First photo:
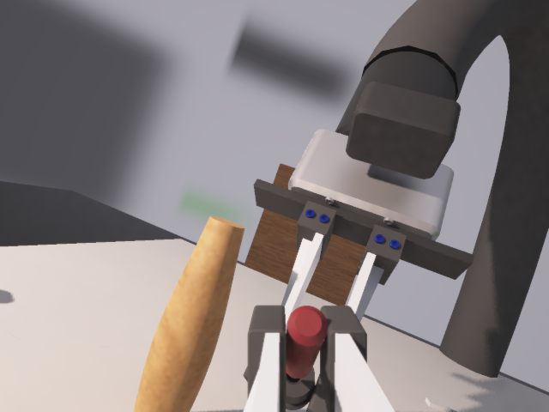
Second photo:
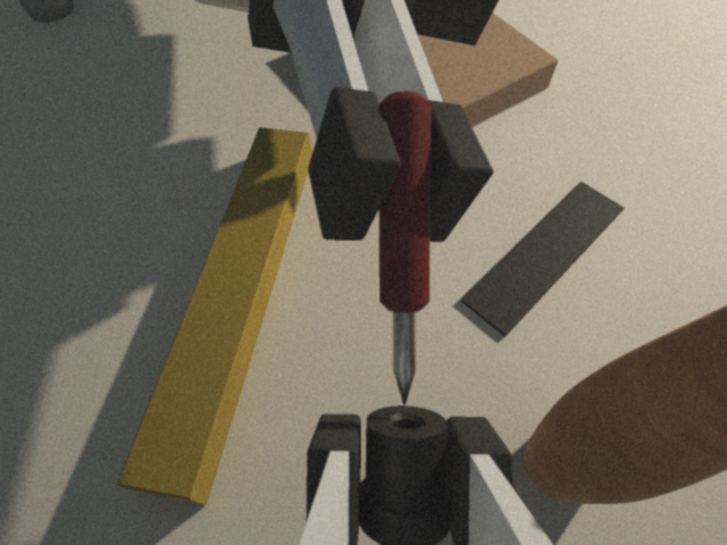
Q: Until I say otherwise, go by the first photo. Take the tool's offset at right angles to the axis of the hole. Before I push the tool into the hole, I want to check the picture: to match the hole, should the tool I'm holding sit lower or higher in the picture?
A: higher
